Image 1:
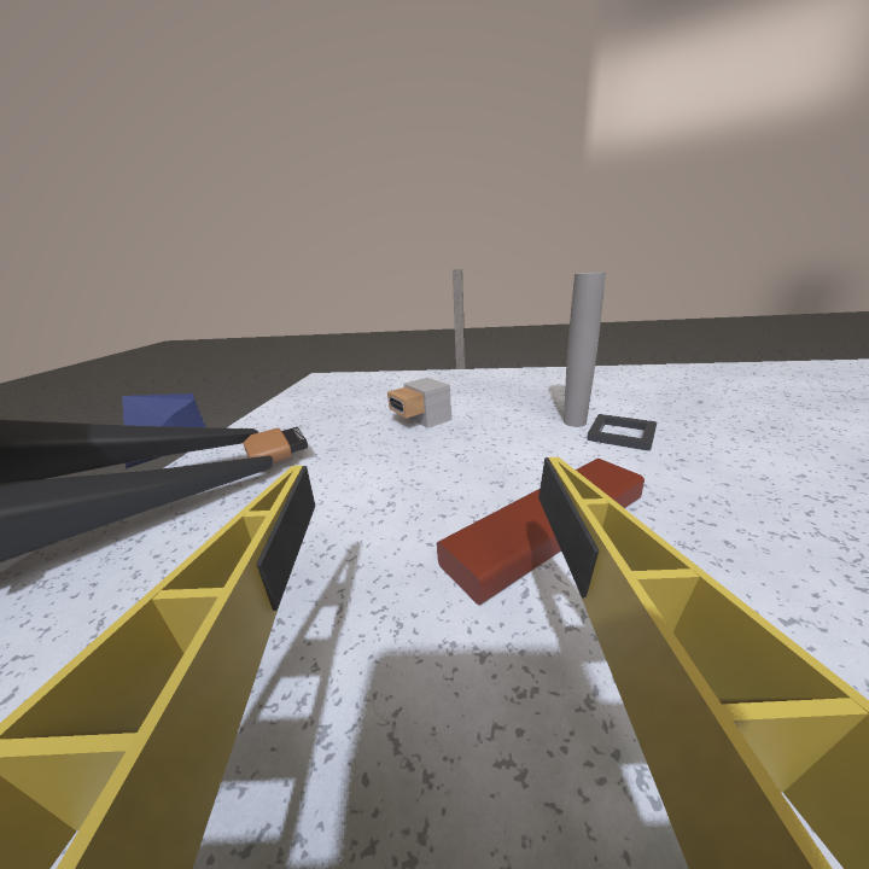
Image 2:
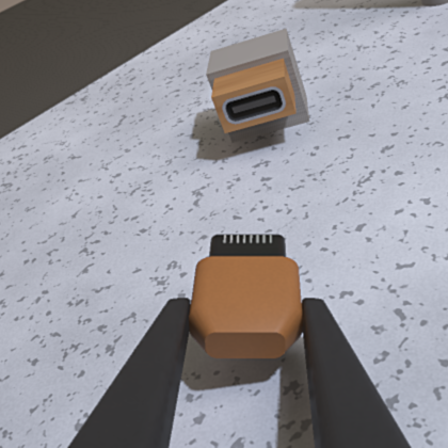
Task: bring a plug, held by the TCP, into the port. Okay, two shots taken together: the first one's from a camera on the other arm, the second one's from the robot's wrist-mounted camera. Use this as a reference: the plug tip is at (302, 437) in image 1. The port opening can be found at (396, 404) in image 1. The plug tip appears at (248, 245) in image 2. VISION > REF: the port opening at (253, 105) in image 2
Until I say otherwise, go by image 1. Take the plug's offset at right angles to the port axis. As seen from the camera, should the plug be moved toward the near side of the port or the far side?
near
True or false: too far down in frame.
True
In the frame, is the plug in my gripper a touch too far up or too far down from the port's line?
down
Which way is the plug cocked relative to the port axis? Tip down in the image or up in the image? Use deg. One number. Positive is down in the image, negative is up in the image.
0
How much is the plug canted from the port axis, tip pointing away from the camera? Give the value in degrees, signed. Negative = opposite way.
+1
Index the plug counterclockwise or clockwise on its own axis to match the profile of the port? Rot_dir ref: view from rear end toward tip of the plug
Counterclockwise
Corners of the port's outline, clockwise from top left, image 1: (389, 396), (402, 403), (403, 412), (390, 406)
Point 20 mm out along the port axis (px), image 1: (373, 411)
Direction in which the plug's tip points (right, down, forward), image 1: [0.81, -0.28, 0.51]
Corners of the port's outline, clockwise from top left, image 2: (223, 103), (277, 87), (284, 107), (230, 123)
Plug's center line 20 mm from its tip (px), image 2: (246, 296)
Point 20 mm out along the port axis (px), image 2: (252, 131)
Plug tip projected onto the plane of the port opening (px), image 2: (253, 118)
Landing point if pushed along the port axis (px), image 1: (395, 409)
